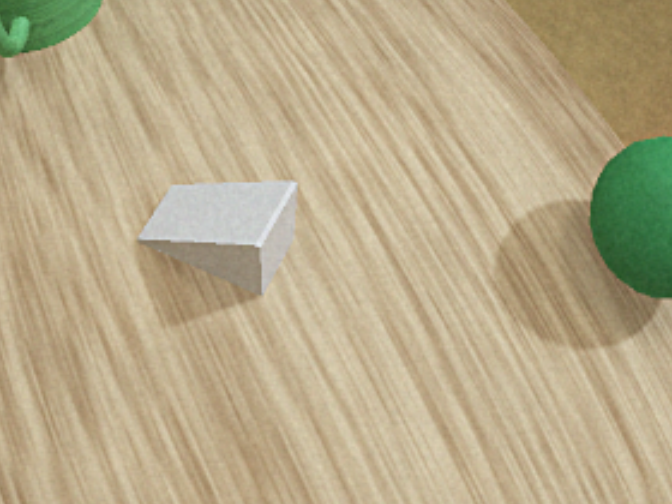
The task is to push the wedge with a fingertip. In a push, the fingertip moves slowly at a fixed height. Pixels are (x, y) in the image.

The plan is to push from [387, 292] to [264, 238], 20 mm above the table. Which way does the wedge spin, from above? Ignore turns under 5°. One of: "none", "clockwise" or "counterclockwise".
none
